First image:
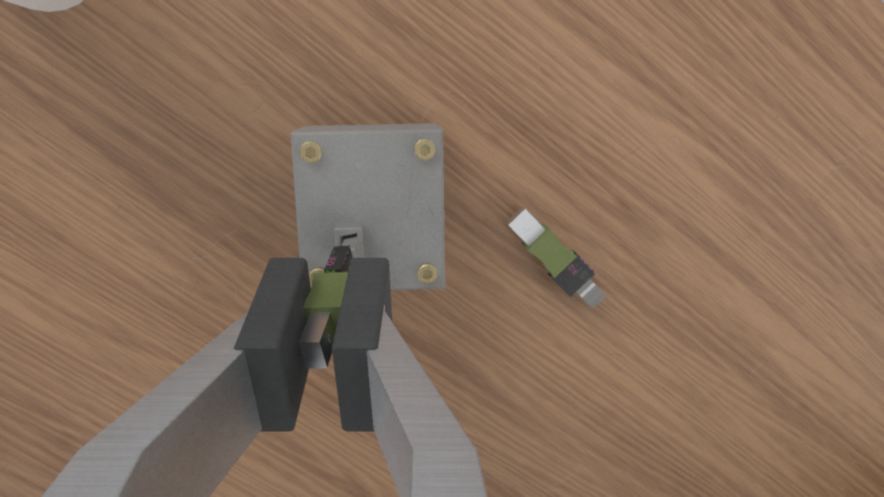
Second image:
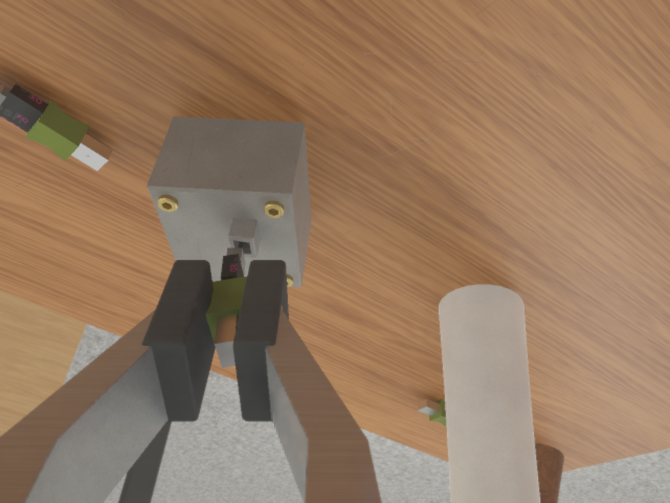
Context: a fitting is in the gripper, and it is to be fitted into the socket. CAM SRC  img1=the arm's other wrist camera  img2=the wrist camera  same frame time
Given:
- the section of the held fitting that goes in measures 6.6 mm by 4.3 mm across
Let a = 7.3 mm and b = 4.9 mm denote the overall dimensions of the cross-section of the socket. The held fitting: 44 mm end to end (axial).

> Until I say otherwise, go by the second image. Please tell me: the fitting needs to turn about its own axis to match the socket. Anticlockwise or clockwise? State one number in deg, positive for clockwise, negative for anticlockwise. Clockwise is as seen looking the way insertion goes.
6
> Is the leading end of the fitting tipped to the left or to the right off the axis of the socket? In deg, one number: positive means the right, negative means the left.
-5
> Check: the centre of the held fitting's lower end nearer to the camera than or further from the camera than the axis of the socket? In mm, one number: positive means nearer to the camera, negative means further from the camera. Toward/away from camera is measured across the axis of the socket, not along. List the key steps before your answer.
The second image: leading end at (236, 255), socket at (242, 247)
The first image: leading end at (353, 246), socket at (349, 245)
Let g be the gap along the axis, d the offset away from the second image's camera, and s the offset to the right in the second image
s ≈ -1.2 mm
In the second image it looks 2.6 mm out along the axis: 0.81 g + 0.59 d = 2.6
In the first image it looks -0.1 mm out along the axis: 0.24 g - 0.97 d - 0.02 s = -0.1
Solving: g = 2.6 mm, d = 0.8 mm
Answer: -0.8
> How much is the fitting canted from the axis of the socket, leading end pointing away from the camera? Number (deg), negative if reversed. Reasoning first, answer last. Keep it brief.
If it were straight, the fitting would be seen about 55° from end-on
It's seen about 33° from end-on
Its tail end leans 55 - 33 = 22° nearer to the camera, so its leading end points further from the camera
Answer: 22
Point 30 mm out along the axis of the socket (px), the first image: (342, 275)
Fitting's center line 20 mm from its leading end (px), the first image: (337, 290)
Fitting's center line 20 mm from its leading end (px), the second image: (233, 295)
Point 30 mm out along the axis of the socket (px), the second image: (222, 334)
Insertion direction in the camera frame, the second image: [0.09, -0.79, 0.60]
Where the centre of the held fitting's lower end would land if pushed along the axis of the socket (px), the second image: (238, 248)
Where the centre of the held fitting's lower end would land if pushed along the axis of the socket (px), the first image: (353, 244)
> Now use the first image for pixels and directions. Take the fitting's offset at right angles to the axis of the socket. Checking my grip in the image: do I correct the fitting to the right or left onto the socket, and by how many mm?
Left, 1.4 mm
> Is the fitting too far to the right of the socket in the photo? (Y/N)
Y
